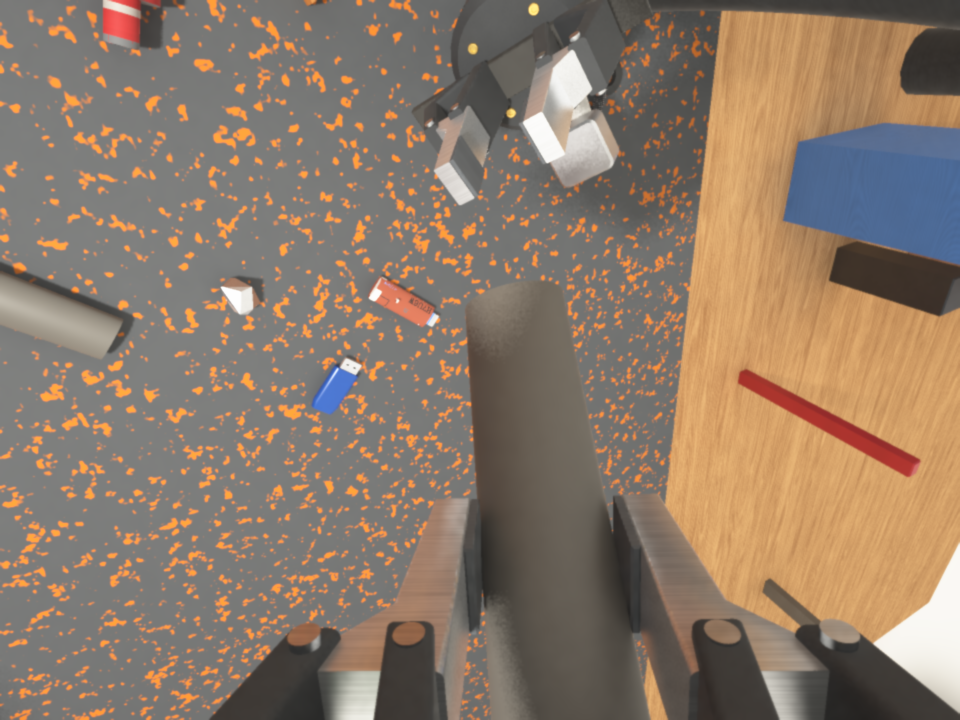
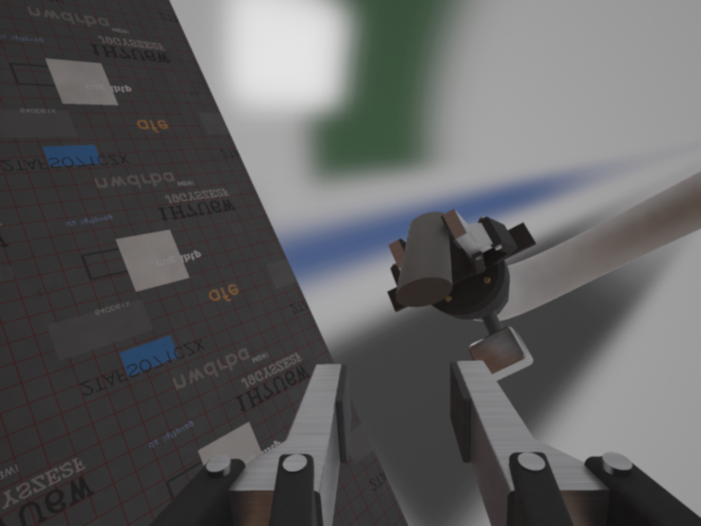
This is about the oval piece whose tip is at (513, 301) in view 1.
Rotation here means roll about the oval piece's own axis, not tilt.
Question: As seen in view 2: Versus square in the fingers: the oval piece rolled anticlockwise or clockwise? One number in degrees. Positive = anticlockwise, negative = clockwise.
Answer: -11
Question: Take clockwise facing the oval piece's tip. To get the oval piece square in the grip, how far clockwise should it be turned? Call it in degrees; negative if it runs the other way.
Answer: -11
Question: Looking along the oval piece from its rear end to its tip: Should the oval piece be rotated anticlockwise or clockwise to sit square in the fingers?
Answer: Clockwise
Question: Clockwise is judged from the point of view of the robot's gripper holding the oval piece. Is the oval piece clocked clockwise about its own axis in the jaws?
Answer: No
